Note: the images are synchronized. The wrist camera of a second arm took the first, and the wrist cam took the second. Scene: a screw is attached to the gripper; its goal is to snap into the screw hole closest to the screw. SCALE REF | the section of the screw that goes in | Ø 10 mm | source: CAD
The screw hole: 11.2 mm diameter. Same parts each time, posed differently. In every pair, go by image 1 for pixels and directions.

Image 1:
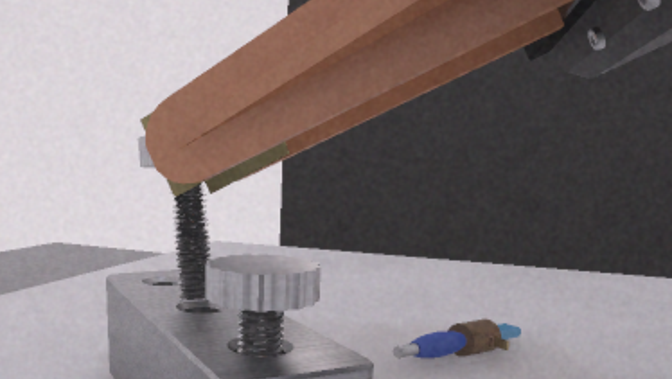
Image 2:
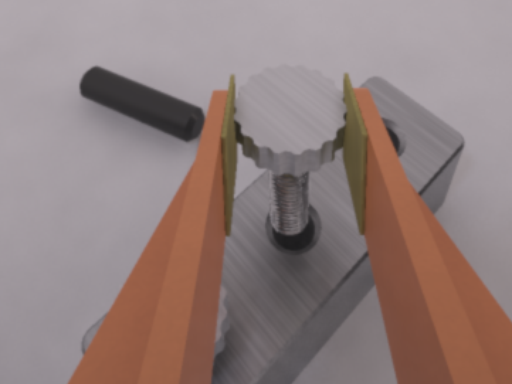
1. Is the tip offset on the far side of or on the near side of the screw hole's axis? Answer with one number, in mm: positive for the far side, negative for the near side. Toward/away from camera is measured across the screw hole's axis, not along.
-1
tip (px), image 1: x=196, y=299
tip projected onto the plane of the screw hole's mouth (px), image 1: x=196, y=307

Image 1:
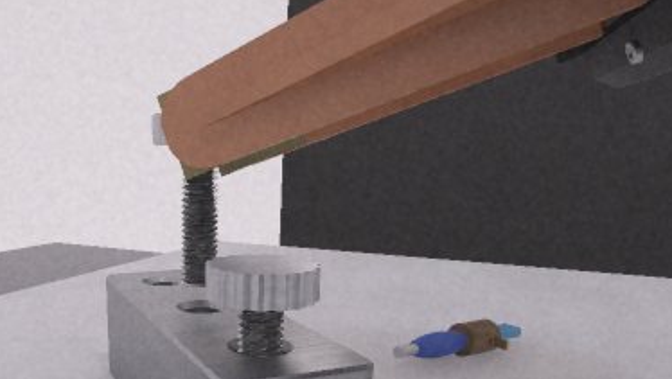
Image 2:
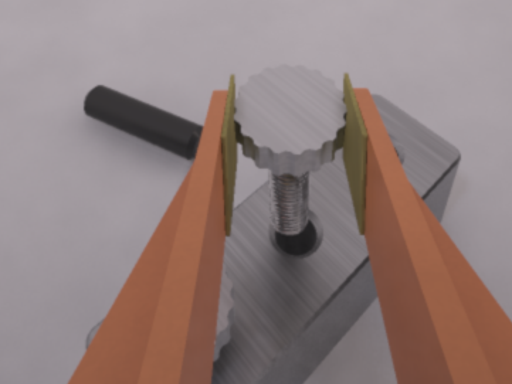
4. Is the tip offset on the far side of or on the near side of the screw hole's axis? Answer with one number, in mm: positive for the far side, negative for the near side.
-2
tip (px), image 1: x=199, y=283
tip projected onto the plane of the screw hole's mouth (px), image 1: x=199, y=308

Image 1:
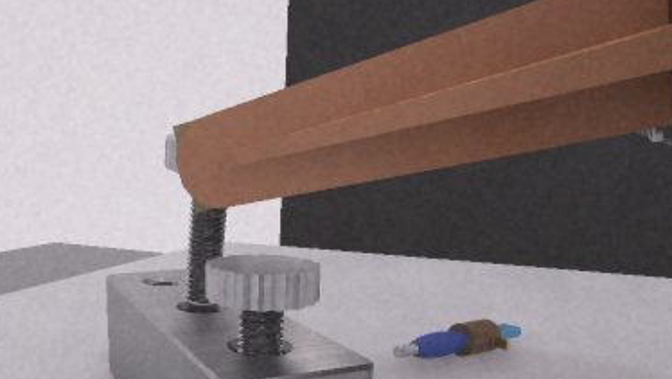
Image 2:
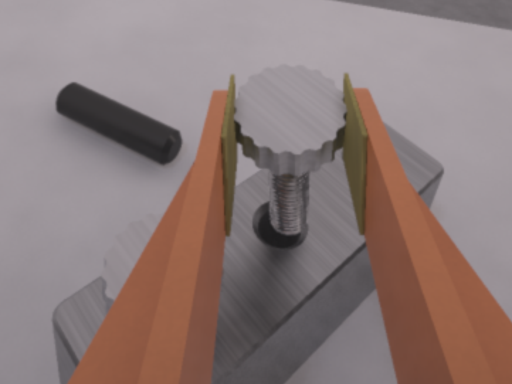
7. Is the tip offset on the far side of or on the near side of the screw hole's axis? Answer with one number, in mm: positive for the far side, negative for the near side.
2
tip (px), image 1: x=201, y=299
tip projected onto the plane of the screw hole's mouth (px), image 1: x=201, y=304

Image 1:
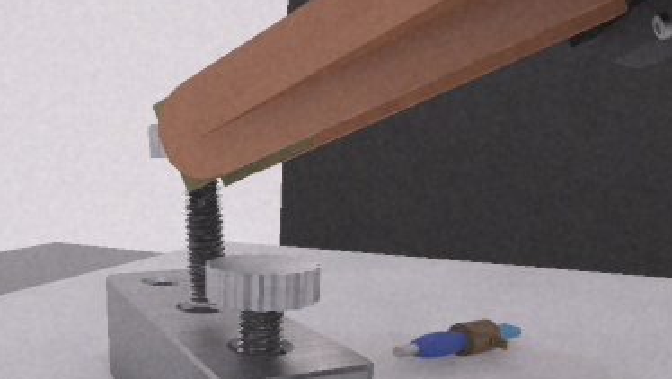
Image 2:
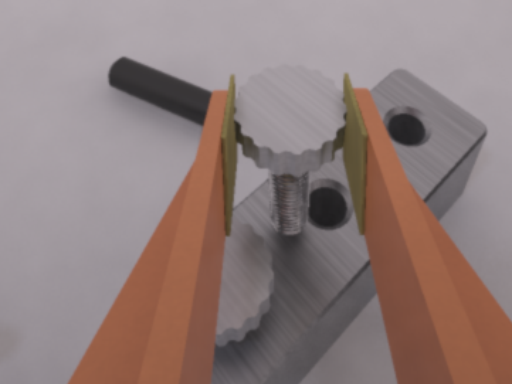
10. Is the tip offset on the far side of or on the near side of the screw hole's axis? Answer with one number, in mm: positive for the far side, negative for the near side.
-12
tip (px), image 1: x=208, y=301
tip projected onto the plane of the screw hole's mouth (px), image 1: x=208, y=318

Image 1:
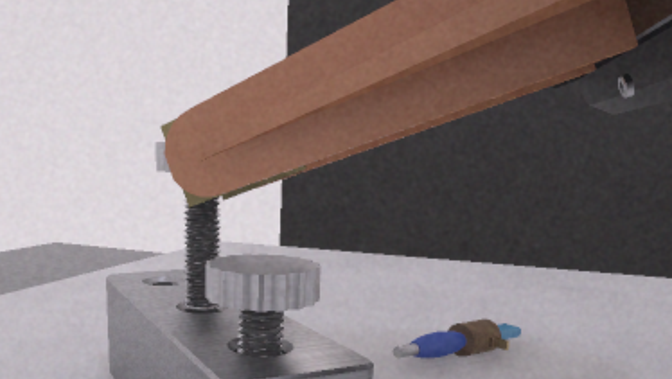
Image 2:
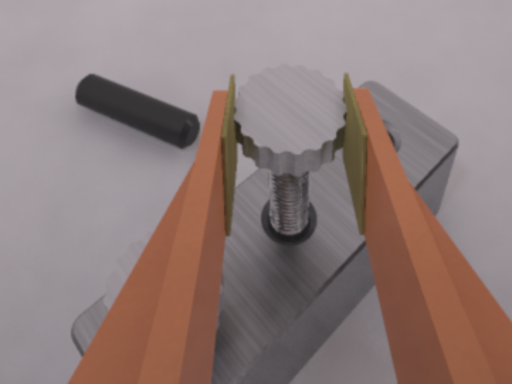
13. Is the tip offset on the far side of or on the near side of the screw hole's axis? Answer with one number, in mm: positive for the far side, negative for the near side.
0
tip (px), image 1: x=202, y=306
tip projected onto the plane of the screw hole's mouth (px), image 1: x=202, y=306

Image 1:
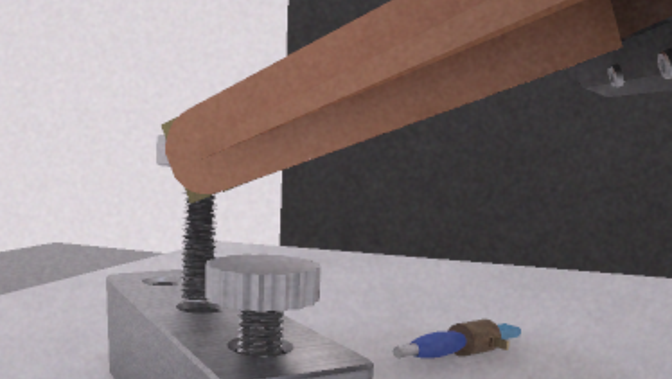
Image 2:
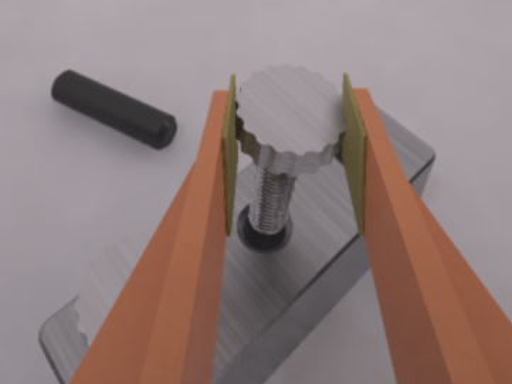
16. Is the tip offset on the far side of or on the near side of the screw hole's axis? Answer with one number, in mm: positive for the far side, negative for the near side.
1
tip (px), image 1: x=197, y=300
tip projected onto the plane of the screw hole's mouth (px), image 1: x=197, y=305
